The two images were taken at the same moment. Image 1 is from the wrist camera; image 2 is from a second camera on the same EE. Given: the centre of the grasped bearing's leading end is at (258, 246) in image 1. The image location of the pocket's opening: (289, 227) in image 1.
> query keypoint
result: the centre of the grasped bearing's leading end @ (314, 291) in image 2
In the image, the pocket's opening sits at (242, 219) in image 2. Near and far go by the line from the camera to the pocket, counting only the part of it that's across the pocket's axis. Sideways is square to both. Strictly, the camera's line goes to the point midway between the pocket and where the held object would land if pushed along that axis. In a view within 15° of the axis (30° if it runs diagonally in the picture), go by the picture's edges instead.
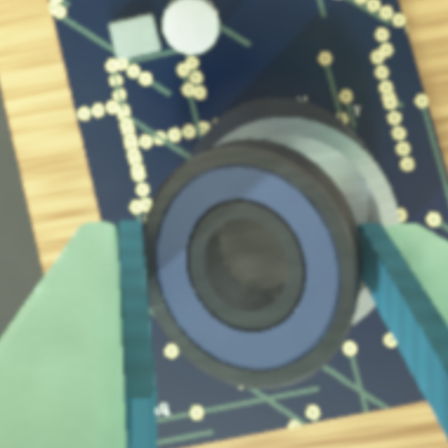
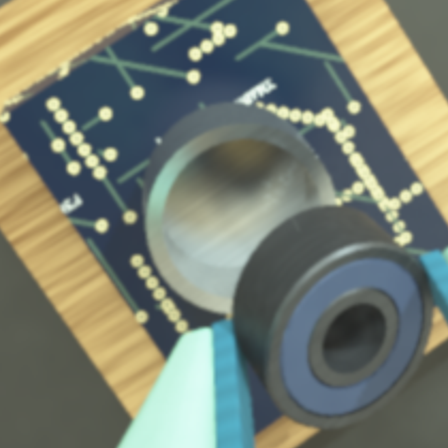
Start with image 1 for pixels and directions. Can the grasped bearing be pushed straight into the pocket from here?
No. Tilt the grasped bearing's back end 10.0° right and 12.9° away from the camera, pivoting on its leading end. Move the grasped bearing 3 mm right and 4 mm away from the camera. Then slide it straight in.
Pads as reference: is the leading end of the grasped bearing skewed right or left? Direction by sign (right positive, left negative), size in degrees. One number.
18.1
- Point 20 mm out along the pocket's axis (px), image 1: (318, 333)
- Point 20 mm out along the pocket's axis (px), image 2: (284, 324)
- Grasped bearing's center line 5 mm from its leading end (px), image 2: (343, 325)
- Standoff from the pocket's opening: 12 mm
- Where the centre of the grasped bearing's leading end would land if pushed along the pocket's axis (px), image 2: (284, 231)
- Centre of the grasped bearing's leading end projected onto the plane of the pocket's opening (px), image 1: (249, 193)
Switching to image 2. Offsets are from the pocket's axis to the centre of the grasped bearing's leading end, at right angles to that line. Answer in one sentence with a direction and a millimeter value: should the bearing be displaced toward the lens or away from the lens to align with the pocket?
It should be displaced 3 mm toward the lens.
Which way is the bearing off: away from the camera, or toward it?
away
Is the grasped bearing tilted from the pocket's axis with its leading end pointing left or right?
Left
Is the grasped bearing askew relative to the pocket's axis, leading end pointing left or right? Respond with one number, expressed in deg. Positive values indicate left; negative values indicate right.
11.4
